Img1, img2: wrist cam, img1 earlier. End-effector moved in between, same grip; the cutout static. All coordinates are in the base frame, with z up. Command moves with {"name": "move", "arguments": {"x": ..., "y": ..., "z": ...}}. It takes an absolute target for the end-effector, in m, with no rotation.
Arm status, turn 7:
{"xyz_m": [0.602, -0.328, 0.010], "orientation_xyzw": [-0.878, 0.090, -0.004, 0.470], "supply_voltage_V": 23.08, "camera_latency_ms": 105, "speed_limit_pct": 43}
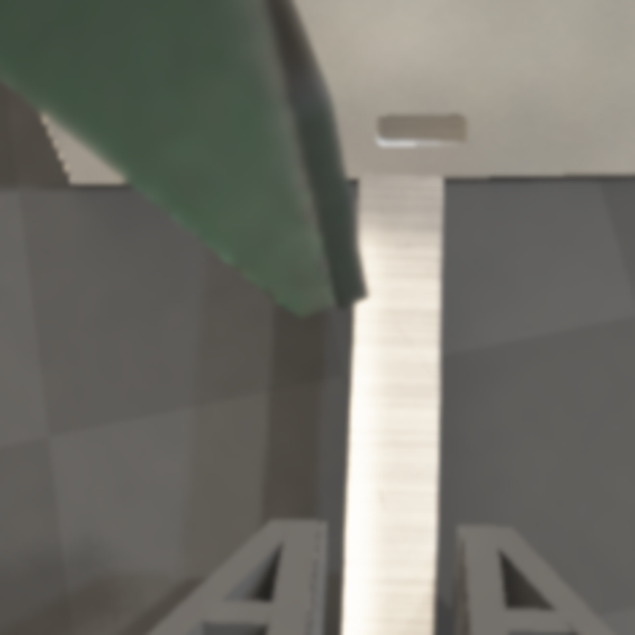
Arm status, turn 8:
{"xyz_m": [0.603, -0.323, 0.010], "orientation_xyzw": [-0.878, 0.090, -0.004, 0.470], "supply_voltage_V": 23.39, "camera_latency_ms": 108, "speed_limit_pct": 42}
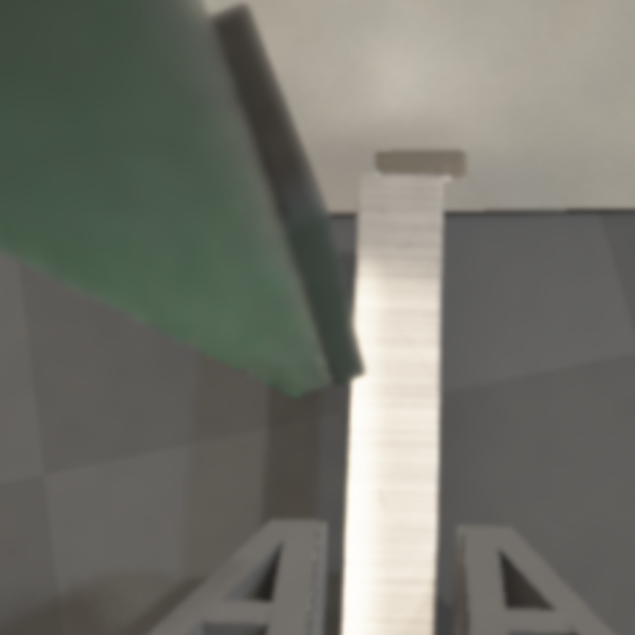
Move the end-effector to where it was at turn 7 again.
{"name": "move", "arguments": {"x": 0.602, "y": -0.328, "z": 0.010}}
